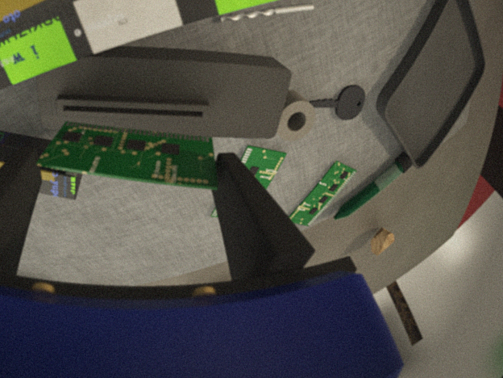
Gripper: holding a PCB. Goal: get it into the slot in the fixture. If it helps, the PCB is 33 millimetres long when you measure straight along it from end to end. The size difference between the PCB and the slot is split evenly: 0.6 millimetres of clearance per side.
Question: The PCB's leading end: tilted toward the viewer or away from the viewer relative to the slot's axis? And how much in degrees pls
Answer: 1 degree toward
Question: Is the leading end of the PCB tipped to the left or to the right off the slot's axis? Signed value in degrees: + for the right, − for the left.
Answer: +7
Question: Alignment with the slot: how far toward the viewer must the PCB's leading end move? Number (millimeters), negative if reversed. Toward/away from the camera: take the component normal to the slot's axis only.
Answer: +3.2
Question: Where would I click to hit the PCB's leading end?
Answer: [136, 130]
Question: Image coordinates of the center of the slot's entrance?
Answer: [132, 111]
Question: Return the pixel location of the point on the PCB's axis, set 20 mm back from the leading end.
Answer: [129, 157]
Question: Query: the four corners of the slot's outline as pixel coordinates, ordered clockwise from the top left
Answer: [63, 105], [202, 111], [201, 116], [63, 110]
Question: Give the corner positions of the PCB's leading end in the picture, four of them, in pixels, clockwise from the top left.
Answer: [68, 121], [209, 136], [208, 139], [68, 124]
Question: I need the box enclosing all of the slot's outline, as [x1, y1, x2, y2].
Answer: [63, 105, 202, 116]
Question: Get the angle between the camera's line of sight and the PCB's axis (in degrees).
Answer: 33
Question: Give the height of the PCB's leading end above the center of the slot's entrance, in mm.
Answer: 12.7
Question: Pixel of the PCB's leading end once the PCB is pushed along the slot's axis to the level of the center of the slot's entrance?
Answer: [137, 117]
